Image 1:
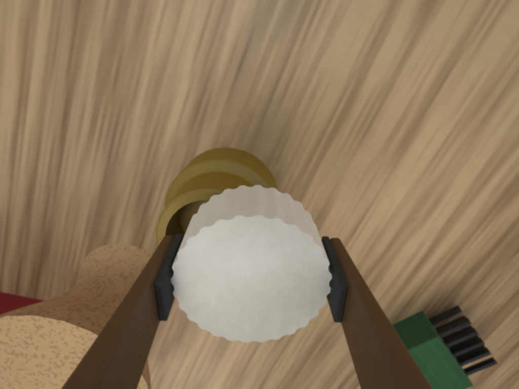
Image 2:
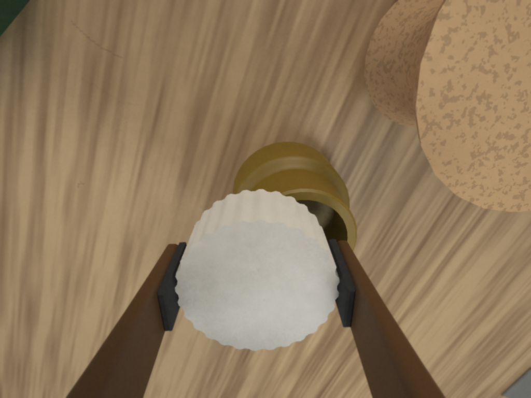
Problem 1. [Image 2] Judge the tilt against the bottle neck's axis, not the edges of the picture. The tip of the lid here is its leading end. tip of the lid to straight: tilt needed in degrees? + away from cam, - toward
-2°

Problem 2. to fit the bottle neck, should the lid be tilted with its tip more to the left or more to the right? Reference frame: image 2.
left

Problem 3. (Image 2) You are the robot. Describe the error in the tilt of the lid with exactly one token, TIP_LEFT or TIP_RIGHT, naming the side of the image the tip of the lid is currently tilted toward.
TIP_RIGHT

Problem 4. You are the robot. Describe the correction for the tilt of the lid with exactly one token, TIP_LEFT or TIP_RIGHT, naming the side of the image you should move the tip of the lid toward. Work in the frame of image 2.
TIP_LEFT

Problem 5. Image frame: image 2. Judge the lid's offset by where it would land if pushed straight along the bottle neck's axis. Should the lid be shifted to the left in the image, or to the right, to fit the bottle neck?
It should be shifted to the right.

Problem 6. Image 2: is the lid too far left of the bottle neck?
yes
